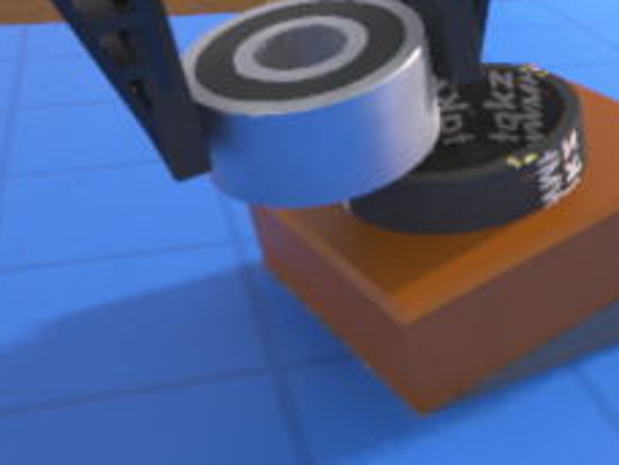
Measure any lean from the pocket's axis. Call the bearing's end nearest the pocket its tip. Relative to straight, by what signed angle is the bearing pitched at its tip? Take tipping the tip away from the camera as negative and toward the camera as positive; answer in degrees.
-4°
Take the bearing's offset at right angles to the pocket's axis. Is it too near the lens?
Yes
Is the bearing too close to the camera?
Yes.
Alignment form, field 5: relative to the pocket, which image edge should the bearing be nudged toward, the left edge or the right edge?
Right edge
